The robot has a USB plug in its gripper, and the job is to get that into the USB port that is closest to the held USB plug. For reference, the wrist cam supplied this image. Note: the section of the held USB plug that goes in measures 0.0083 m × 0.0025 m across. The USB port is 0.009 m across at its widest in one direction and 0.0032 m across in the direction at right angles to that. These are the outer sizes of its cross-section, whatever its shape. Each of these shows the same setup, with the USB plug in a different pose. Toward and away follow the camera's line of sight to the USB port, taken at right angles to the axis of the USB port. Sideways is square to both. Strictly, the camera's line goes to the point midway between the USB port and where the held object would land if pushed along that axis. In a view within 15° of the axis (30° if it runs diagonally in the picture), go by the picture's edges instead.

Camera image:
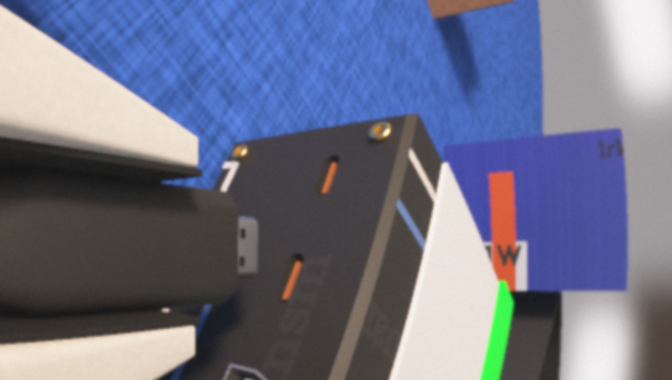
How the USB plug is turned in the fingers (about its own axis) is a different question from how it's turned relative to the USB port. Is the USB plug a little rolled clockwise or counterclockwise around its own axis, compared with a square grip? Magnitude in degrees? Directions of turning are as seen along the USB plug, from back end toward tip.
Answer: 0°

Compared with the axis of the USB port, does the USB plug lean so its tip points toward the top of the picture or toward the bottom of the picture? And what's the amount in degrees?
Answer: 25° up

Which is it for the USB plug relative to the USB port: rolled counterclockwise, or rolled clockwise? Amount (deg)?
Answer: 1° counterclockwise

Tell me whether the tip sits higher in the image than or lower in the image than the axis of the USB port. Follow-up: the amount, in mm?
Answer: 1 mm lower

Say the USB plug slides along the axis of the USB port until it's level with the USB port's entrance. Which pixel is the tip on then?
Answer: (295, 288)

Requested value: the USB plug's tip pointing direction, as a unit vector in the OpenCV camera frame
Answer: [0.70, 0.08, 0.71]

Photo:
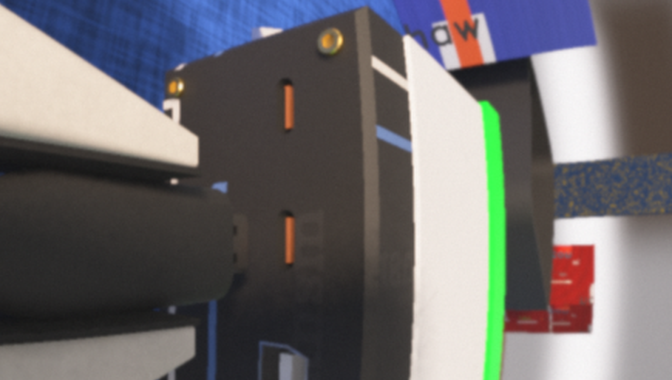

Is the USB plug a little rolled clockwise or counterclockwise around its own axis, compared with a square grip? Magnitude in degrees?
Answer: 0°

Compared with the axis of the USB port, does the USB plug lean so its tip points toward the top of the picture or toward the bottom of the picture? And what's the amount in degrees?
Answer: 1° up

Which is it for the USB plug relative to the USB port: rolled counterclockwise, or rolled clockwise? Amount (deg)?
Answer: 0°

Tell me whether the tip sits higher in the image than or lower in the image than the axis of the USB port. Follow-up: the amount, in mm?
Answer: 1 mm lower

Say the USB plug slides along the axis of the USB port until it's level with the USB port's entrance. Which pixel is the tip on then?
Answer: (272, 244)

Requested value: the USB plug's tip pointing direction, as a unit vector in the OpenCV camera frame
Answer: [0.62, 0.06, 0.78]

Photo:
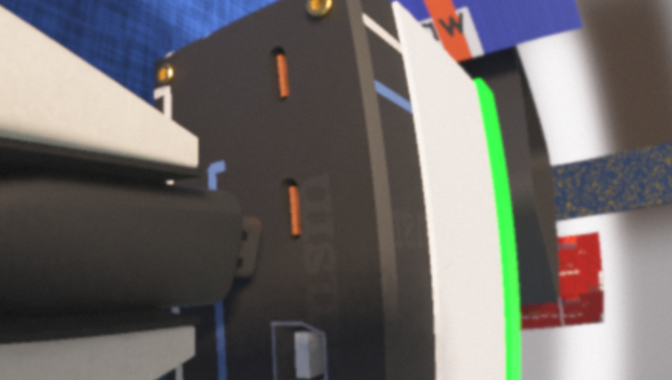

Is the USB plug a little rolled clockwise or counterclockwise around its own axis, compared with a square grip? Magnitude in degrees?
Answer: 12° clockwise

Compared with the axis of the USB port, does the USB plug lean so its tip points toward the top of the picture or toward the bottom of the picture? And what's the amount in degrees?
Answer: 0°

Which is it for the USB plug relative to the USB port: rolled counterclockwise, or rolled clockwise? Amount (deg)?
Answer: 18° clockwise

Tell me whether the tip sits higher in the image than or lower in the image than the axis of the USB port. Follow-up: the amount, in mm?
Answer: 5 mm lower

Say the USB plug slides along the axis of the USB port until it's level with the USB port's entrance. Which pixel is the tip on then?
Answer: (269, 247)

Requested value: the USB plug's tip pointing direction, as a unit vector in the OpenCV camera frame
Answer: [0.70, 0.08, 0.71]

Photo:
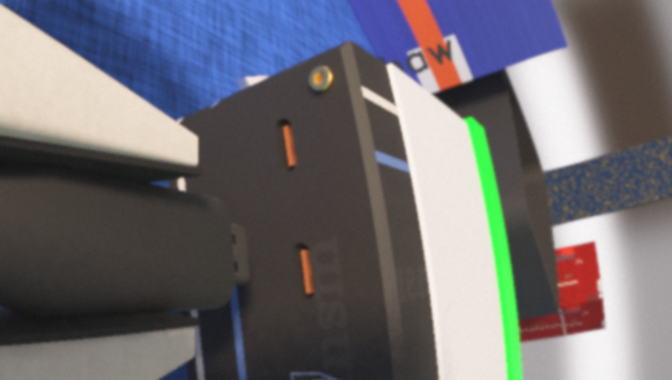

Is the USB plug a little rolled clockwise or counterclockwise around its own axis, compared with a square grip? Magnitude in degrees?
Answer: 8° counterclockwise

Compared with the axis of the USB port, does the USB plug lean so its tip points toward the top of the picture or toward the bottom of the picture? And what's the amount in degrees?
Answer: 2° down

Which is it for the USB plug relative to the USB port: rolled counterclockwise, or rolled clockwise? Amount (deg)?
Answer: 1° clockwise

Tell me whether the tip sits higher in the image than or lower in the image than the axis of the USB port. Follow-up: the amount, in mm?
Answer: 3 mm higher

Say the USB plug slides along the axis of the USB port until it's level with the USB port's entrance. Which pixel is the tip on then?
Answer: (288, 254)

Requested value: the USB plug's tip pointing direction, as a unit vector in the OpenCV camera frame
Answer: [0.62, 0.13, 0.78]

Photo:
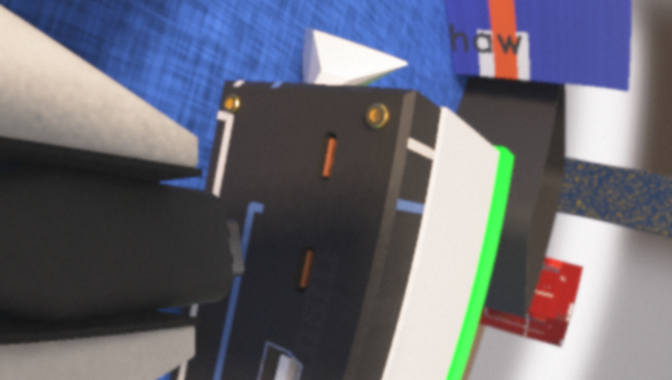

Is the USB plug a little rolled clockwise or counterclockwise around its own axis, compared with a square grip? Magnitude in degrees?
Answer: 10° counterclockwise

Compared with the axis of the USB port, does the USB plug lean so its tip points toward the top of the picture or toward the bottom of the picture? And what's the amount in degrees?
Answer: 0°

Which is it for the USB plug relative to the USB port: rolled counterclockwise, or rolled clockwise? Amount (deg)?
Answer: 23° counterclockwise

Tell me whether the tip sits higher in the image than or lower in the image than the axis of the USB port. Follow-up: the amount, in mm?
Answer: 4 mm higher

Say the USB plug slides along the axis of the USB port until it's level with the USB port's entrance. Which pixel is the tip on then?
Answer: (318, 247)

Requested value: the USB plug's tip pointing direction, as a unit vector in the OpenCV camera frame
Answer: [0.57, 0.09, 0.82]

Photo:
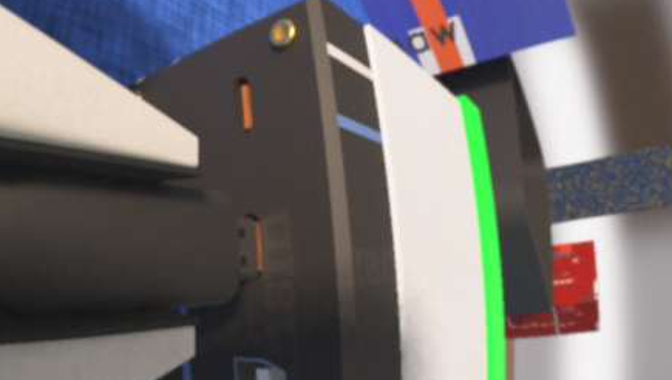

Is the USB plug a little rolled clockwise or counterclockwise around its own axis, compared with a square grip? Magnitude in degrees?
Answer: 6° counterclockwise

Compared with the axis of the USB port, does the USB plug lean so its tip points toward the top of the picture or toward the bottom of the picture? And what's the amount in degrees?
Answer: 0°

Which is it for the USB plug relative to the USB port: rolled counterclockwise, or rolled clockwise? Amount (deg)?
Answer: 0°

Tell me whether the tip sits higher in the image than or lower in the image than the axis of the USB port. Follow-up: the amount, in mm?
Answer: 0 mm

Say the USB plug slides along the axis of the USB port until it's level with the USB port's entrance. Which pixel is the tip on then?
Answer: (252, 248)

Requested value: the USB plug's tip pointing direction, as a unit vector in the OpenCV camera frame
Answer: [0.70, 0.08, 0.71]

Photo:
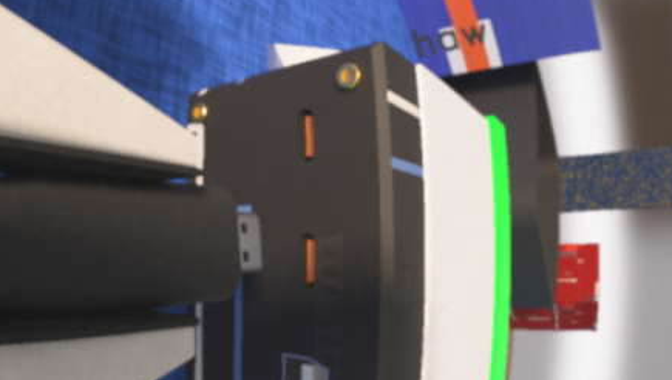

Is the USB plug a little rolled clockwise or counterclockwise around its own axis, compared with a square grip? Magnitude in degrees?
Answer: 5° counterclockwise

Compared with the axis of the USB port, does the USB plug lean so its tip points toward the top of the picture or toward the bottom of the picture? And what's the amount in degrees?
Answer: 1° up

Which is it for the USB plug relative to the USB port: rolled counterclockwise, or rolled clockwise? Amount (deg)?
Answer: 5° counterclockwise

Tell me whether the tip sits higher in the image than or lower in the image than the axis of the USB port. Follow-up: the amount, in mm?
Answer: 3 mm higher

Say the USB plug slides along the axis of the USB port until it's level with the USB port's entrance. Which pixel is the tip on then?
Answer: (311, 242)

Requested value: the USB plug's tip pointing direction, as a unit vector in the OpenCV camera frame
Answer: [0.72, 0.05, 0.69]
